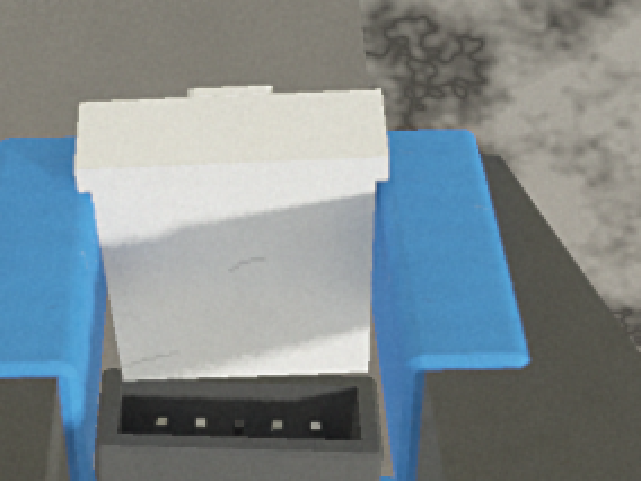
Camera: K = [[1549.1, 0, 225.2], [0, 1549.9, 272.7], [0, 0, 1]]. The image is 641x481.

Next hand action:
Swing the grasped wire connector's tail end 4° right and 12° to the far side, pivoting on its leading end. Then push it straight in.
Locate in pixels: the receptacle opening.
(239,409)
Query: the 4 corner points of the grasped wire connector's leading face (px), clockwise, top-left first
(126,323), (362,314), (367,373), (123,382)
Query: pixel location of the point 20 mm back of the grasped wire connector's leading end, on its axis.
(232,163)
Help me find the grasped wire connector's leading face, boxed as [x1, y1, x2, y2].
[123, 314, 367, 382]
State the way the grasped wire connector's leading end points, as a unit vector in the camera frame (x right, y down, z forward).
[0.05, 0.64, 0.77]
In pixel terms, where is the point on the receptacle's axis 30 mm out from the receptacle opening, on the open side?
(259,75)
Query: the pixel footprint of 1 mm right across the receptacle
12.9
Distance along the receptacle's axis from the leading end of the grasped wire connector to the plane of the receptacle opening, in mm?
6.4 mm
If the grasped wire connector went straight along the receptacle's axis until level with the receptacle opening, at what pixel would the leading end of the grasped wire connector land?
(241,410)
